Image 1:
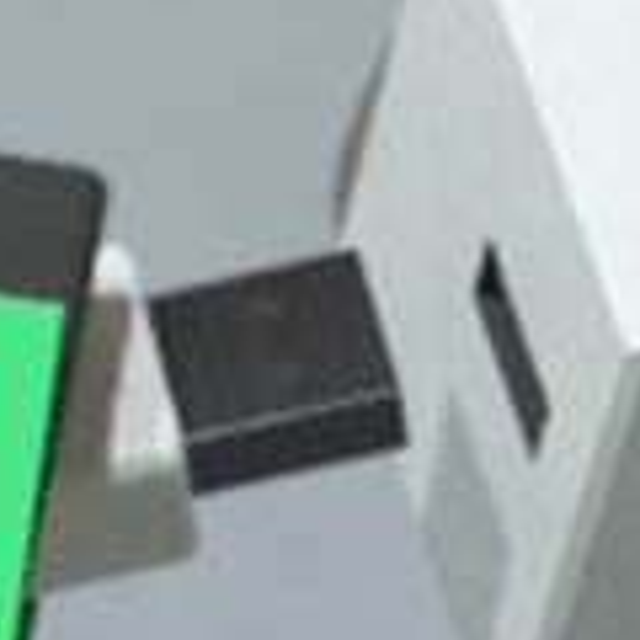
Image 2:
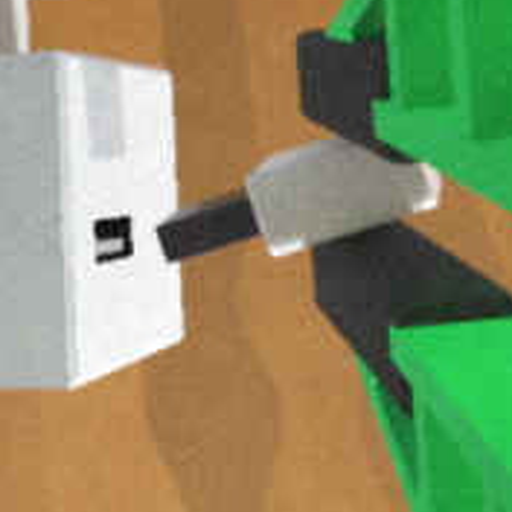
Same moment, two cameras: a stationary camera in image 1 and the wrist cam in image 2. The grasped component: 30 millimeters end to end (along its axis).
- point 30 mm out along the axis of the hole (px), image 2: [371, 232]
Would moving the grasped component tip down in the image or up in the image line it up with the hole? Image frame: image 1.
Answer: down
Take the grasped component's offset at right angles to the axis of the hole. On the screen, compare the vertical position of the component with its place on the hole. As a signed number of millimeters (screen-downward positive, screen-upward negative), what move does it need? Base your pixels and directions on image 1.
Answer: +0.9 mm
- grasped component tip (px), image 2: [171, 236]
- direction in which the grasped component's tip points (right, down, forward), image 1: [0.96, -0.22, -0.16]
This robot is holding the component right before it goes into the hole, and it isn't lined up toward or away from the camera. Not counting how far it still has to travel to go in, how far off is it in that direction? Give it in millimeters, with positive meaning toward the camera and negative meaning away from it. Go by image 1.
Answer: -0.8 mm
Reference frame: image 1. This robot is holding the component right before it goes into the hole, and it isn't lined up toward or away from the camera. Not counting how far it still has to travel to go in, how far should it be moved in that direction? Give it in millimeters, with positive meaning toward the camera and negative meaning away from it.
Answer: +0.8 mm
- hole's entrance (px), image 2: [114, 238]
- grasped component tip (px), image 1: [384, 346]
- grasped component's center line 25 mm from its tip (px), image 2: [378, 170]
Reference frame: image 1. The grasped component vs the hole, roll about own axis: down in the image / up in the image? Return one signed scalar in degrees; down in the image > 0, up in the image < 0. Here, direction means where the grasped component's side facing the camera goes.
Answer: -8
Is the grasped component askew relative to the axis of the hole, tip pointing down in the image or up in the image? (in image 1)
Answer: up
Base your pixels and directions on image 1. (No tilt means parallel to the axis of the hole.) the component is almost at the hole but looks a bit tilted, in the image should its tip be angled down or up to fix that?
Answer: its tip should be angled down.
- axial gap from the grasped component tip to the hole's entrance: 6.7 mm
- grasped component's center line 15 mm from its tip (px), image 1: [108, 411]
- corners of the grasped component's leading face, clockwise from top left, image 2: [152, 227], [177, 208], [189, 244], [166, 266]
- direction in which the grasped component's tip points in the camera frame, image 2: [-0.91, 0.33, 0.24]
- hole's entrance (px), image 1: [511, 349]
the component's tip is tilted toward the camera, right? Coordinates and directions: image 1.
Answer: yes
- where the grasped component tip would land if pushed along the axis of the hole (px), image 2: [117, 237]
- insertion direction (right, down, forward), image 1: [0.99, -0.11, 0.08]
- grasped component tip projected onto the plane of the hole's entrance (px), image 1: [505, 333]
